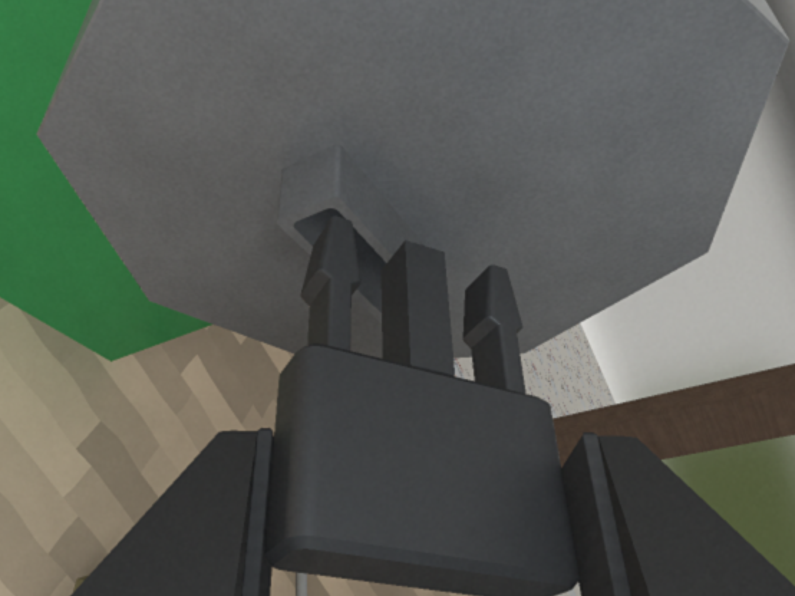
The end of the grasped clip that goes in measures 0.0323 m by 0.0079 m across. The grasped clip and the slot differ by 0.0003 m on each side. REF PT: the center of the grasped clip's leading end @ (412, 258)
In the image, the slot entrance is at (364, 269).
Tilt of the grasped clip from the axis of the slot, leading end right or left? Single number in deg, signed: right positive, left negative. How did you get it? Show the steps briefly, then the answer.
Leading end at (412, 258)
30 mm back along its center line: (421, 448)
If it were straight, that would be at (421, 448)
The difference has a component of 0.0 px left
At about 8.11 px/mm, that's 0.0 / 8.11 = 0.0 mm
Its tail end leans asin(0.0 / 30) = 0° that way
Answer: 0

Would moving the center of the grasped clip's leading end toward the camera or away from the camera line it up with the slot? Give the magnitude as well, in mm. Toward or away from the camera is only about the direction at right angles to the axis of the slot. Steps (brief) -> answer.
Leading end at (412, 258), slot at (364, 269)
Gap along the axis ≈ 9.9 mm
Pushed straight in, it lands at (409, 209)
Its miss has a component of 58.2 px toward the camera
Scale that way ≈ 3.86 px/mm
Offset = 58.2 / 3.86 = 15.1 mm
Answer: away, 15.1 mm

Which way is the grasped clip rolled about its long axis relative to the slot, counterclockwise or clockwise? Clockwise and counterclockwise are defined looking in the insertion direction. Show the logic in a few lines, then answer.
Across its leading end, its midline runs from (321, 231) to (494, 283)
Matched to the slot, that would run from (361, 201) to (453, 306)
So it's rolled about 34° counterclockwise
Answer: counterclockwise

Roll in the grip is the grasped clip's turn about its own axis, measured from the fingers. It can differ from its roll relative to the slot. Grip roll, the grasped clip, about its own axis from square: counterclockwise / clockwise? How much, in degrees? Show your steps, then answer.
Across its leading end, its midline runs from (321, 231) to (494, 283)
Square in the fingers, that would run from (314, 257) to (509, 259)
So it's rolled about 24° clockwise
Answer: clockwise, 24 degrees

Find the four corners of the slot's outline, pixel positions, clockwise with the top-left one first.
(289, 224), (333, 205), (428, 308), (389, 320)

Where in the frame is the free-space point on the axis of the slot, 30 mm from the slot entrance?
(364, 427)

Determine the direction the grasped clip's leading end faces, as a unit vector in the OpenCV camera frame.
[0.01, -0.80, 0.60]

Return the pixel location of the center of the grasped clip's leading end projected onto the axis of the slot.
(364, 316)

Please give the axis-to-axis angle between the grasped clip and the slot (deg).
0 degrees
